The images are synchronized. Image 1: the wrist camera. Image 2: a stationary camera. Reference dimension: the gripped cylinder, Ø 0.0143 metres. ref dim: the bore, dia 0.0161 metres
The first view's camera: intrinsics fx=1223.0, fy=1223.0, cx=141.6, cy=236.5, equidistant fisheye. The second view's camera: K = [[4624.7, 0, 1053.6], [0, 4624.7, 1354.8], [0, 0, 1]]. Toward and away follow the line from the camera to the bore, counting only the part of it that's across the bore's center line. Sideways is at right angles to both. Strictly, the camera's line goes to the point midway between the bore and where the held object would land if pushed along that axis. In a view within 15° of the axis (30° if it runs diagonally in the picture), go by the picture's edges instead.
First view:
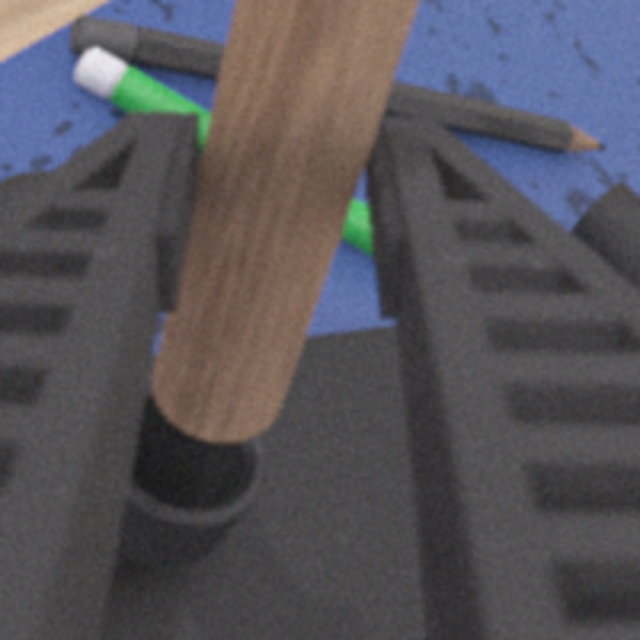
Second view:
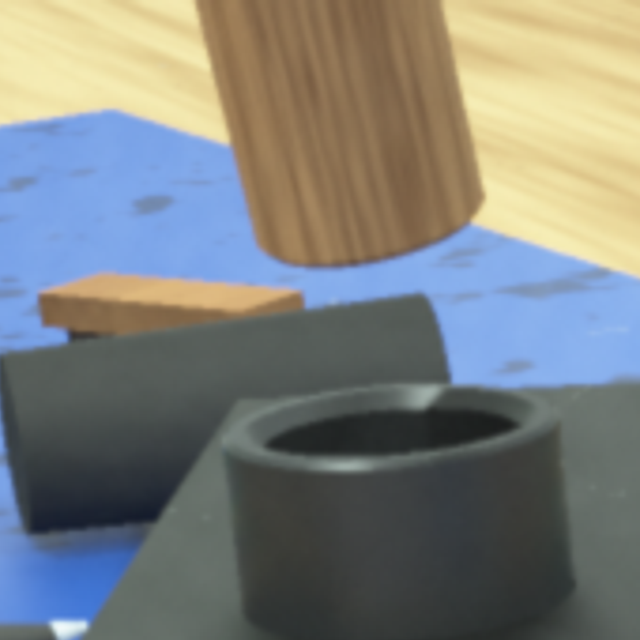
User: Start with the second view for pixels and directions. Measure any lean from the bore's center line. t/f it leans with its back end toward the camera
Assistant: true

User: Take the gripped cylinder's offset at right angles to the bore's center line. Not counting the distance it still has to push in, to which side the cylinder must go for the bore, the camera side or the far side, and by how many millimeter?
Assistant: To the far side, 1 mm.

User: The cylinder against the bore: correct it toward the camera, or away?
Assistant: away

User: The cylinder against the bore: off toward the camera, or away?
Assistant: toward the camera

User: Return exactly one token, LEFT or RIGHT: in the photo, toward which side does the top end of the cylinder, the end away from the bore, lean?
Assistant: LEFT
